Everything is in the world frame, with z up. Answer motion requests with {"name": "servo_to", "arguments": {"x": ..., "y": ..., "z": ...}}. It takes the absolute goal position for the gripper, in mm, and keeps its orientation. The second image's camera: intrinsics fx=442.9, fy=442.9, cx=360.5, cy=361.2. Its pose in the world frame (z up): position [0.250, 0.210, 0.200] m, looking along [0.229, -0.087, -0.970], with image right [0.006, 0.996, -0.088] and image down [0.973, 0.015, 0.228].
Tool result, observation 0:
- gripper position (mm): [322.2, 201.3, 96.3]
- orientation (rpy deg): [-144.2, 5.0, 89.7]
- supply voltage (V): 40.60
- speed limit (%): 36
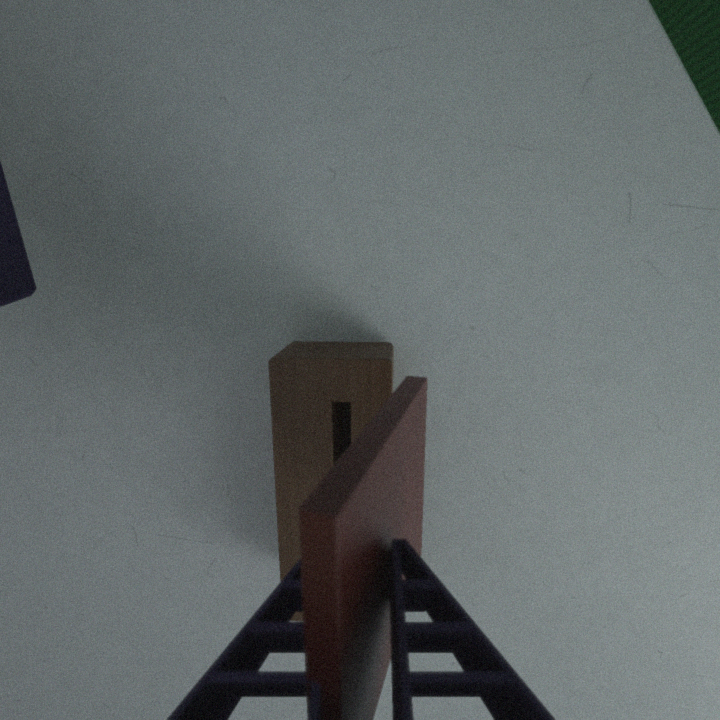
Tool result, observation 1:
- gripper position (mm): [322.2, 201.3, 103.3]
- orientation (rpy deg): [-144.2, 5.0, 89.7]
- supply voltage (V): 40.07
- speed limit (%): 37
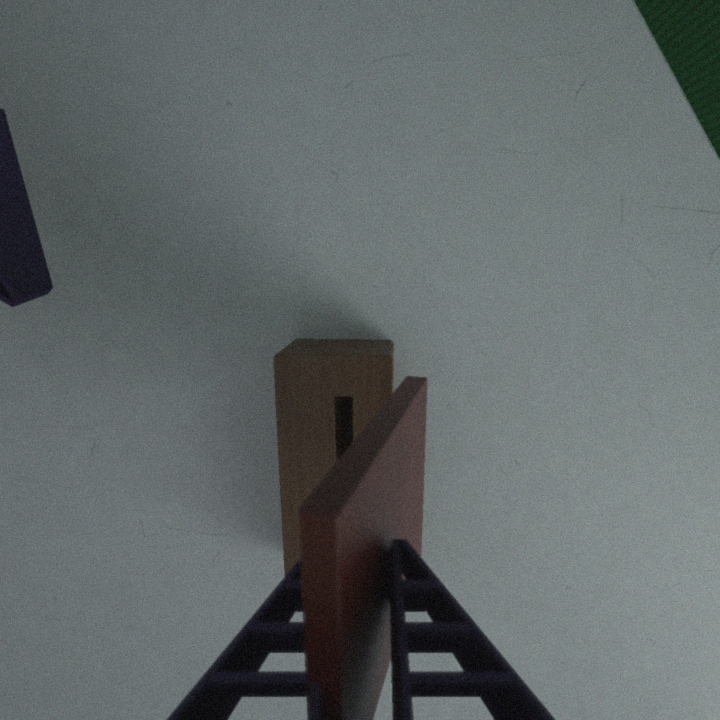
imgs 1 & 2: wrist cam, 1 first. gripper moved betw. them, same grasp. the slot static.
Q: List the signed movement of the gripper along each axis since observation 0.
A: [0.0, 0.0, 7.0]
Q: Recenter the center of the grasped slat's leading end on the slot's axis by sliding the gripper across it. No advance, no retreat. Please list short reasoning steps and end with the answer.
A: Now at [322.2, 201.3, 103.3]
Move by [17.9, -29.0, 0.0]
x: 322.2 + 17.9 = 340.1
y: 201.3 - 29.0 = 172.3
z: 103.3 + 0.0 = 103.3
So: {"name": "servo_to", "arguments": {"x": 340.1, "y": 172.3, "z": 103.3}}
